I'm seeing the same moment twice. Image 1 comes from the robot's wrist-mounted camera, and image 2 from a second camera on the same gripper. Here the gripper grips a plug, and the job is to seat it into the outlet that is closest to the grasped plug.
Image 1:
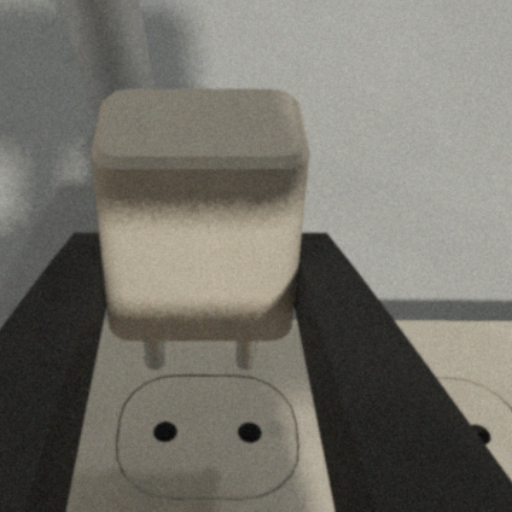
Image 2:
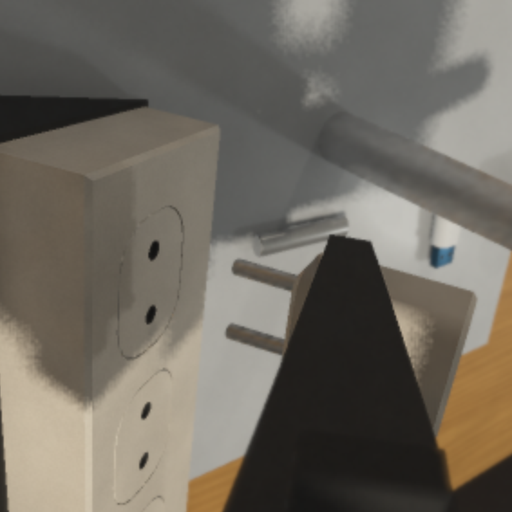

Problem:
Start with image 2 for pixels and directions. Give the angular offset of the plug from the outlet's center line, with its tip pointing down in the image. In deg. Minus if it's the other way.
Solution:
-1
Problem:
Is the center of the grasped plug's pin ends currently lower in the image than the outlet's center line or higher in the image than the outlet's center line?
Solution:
higher
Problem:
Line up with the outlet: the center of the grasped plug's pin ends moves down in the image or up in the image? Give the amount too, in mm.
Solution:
1.7 mm down
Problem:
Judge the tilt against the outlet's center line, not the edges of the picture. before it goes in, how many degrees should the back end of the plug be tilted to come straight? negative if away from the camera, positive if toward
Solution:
-2°
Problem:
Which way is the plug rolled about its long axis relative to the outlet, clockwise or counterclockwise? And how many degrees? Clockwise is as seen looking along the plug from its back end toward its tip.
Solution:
0 deg
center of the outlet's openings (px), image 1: [207, 432]
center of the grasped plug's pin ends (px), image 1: [200, 363]
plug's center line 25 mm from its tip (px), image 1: [200, 276]
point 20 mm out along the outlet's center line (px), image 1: [208, 371]
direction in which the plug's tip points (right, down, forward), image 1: [0.00, 0.82, 0.57]
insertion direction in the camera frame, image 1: [0.00, 0.84, 0.54]
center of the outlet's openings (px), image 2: [152, 283]
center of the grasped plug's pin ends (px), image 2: [231, 299]
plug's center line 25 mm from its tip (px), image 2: [322, 326]
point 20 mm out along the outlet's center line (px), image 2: [223, 303]
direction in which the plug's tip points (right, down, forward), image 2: [-0.95, -0.28, 0.16]
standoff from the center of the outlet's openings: 21.8 mm
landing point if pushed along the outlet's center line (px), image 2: [153, 277]
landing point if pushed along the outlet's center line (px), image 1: [200, 430]
